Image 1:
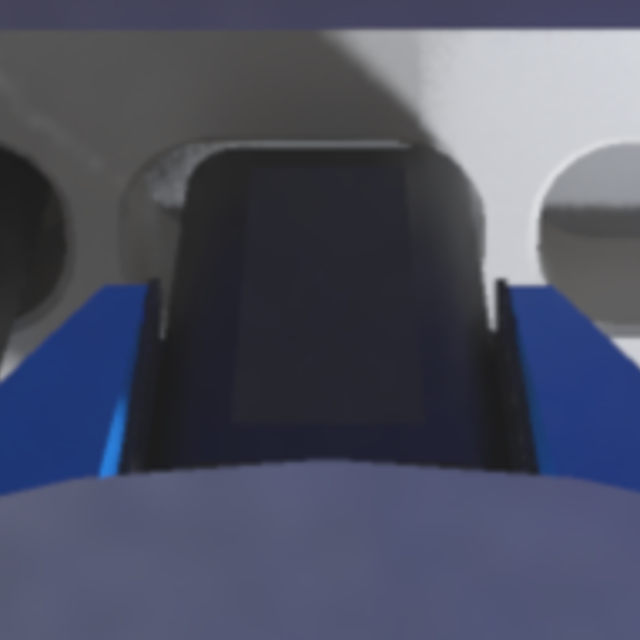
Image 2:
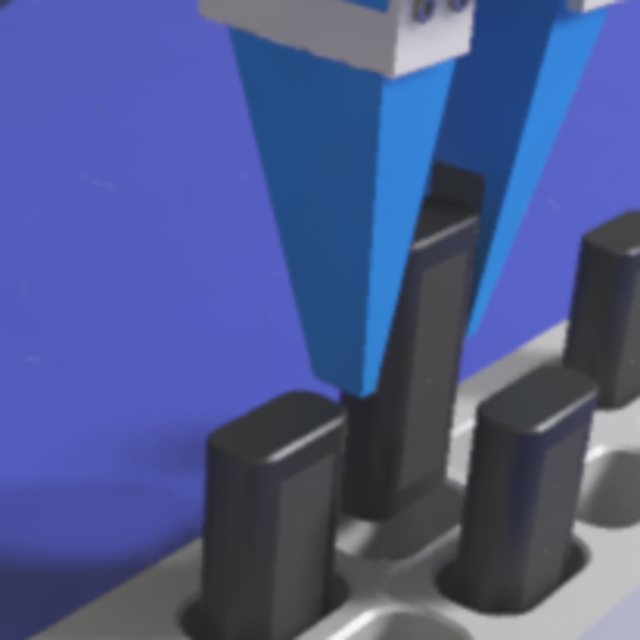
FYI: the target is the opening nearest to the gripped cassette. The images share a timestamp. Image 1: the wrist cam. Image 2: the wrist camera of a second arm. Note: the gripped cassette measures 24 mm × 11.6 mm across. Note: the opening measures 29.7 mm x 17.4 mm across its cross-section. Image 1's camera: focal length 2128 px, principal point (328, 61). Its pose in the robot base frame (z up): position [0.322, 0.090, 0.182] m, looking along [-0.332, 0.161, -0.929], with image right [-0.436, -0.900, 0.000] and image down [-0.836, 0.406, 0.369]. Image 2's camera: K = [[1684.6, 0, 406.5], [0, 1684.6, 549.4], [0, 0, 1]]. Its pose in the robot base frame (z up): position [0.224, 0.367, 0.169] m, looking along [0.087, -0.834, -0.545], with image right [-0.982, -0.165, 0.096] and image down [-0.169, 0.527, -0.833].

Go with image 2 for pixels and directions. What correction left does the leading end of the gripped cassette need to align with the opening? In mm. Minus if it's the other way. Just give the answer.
-2.1
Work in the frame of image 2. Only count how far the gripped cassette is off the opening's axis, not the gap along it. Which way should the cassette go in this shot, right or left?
It should go right.
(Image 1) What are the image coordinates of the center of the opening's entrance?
(301, 239)
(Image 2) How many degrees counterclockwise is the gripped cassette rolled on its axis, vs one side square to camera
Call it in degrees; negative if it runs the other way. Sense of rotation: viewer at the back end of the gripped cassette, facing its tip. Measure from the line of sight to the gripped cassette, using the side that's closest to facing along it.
-33
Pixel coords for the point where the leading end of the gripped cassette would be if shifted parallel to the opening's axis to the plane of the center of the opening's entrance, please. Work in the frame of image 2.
(388, 499)
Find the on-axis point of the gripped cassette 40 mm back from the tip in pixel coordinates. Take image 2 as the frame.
(412, 273)
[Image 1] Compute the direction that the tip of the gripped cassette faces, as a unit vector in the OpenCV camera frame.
[0.00, -0.37, 0.93]
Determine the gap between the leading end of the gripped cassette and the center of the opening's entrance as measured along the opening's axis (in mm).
1.8 mm
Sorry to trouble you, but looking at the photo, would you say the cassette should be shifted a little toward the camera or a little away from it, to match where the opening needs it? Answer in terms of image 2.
toward
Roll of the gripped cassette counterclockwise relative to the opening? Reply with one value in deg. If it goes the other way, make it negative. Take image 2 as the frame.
0
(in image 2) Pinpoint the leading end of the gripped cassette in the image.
(389, 490)
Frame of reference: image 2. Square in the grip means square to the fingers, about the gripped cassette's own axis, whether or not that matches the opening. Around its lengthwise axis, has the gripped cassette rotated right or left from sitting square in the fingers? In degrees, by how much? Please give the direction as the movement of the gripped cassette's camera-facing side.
0°
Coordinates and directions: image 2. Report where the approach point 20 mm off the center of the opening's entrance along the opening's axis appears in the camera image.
(410, 408)
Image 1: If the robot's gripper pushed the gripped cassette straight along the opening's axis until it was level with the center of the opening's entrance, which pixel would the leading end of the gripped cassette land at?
(328, 197)
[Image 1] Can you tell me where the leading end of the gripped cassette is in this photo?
(328, 207)
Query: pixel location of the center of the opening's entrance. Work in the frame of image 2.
(399, 513)
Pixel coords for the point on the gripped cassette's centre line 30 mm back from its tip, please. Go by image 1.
(328, 391)
